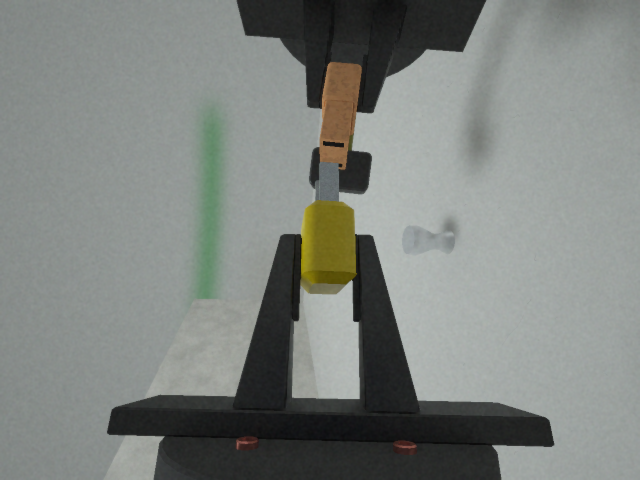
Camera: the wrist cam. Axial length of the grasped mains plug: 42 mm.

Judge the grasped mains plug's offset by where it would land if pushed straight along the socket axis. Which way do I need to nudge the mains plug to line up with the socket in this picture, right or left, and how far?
Right, 1 mm

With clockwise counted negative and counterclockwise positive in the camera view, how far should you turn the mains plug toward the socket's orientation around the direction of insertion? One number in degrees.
+8°

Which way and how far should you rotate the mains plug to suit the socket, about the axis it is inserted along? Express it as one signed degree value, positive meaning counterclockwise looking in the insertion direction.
+8°

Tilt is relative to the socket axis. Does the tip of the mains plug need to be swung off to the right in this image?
Yes.

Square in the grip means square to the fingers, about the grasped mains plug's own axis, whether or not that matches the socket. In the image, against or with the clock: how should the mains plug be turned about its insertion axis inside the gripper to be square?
against the clock
